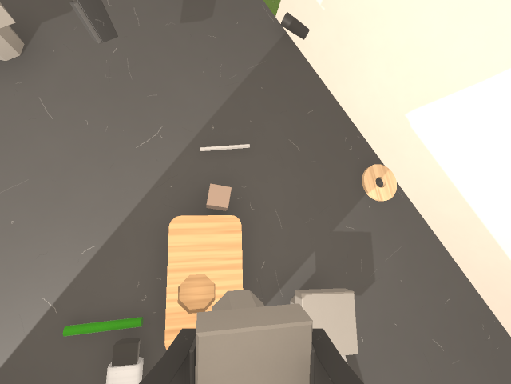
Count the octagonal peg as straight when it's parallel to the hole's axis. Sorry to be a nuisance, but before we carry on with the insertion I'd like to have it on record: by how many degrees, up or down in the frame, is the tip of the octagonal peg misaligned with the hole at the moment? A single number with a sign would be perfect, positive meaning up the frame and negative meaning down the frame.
+13.7°
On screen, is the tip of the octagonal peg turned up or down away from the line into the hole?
up
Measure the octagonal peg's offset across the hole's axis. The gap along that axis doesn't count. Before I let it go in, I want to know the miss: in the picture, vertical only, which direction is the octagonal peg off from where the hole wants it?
Up
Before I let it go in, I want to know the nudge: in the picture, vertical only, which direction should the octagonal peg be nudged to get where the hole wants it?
Down
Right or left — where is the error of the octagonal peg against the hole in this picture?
Right
